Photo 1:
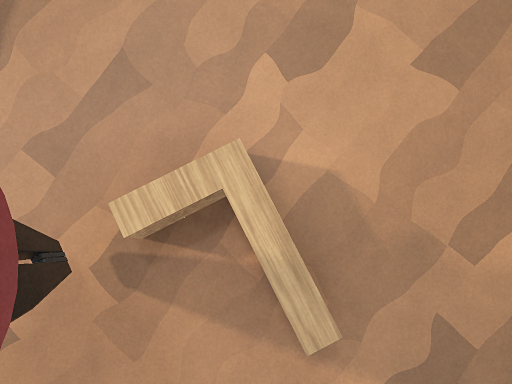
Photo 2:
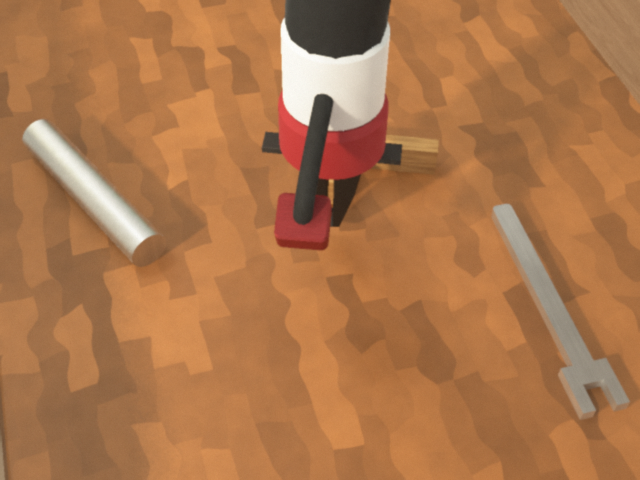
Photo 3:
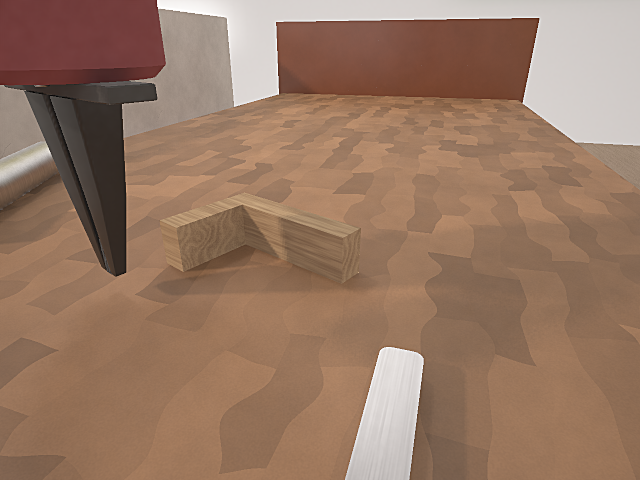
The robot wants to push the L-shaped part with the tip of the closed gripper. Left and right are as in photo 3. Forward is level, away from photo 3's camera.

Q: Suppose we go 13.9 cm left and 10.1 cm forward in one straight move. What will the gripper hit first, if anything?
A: The steel rod
